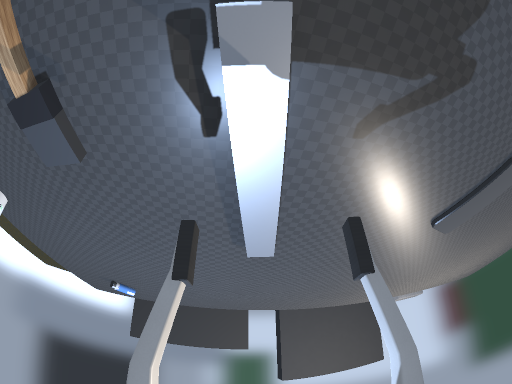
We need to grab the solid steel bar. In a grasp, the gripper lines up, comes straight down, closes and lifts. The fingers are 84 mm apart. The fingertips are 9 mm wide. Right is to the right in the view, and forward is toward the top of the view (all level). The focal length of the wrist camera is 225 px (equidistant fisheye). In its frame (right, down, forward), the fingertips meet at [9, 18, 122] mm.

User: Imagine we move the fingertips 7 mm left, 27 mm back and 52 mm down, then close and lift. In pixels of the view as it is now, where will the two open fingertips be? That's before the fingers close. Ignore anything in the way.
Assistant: [205, 186] and [310, 185]

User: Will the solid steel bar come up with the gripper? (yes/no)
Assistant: yes
